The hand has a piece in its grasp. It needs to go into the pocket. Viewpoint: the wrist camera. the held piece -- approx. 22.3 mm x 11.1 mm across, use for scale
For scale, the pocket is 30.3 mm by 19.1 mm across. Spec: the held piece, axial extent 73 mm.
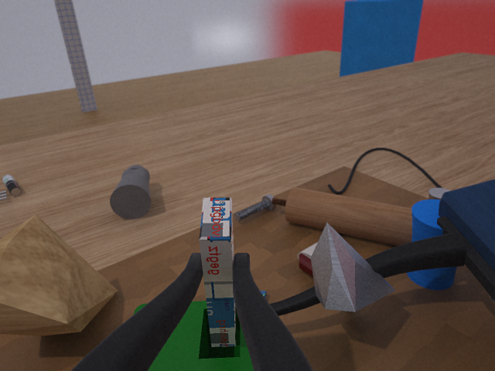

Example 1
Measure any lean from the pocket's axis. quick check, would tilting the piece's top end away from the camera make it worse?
no
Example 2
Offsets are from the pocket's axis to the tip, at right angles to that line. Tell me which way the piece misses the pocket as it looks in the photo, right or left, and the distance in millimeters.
Right, 2 millimeters
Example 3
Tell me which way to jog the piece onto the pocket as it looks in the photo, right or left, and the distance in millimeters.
Left, 2 millimeters
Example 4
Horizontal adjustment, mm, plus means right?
-2 mm
